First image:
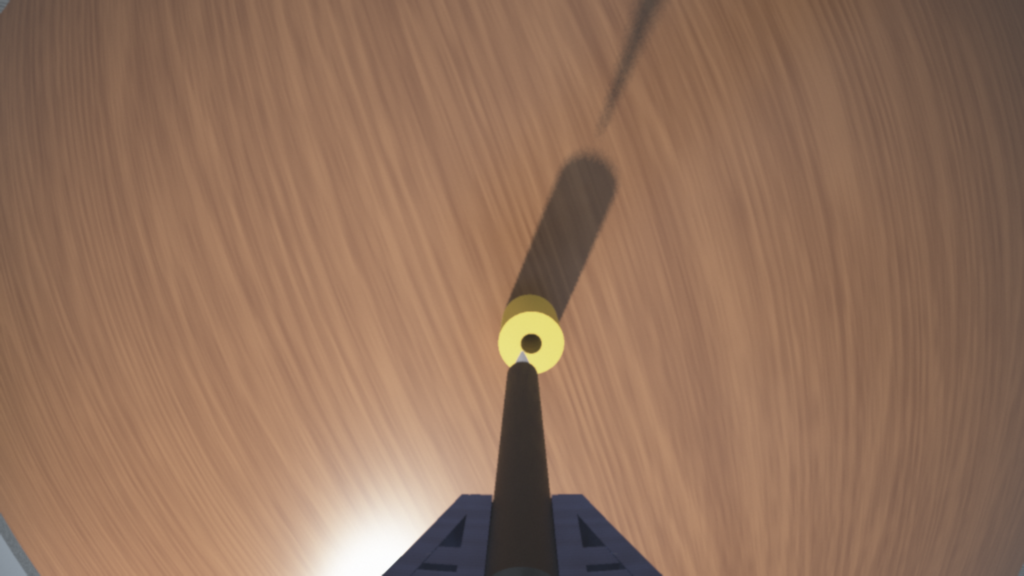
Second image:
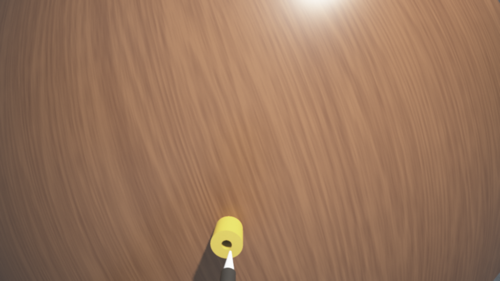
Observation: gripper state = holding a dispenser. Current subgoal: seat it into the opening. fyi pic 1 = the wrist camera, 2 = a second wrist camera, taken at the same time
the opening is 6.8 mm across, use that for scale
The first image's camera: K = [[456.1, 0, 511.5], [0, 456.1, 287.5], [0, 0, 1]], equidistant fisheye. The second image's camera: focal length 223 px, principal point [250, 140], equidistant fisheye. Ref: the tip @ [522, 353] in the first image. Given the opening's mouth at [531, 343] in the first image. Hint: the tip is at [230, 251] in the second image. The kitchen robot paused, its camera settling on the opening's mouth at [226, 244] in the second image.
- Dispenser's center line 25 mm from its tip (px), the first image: [522, 380]
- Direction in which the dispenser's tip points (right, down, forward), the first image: [0.02, -0.12, 0.99]
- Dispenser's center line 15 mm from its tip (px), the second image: [229, 265]
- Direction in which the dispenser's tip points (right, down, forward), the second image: [-0.03, -0.05, 1.00]
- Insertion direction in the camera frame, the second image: [-0.03, 0.01, 1.00]
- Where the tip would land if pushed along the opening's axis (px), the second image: [231, 244]
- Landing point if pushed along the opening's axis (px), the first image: [522, 343]
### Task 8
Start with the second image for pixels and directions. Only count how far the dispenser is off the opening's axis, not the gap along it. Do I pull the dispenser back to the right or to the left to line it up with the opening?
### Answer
left
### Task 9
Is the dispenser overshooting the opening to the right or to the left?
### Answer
right
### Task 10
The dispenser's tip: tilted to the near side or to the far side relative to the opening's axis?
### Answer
Near side
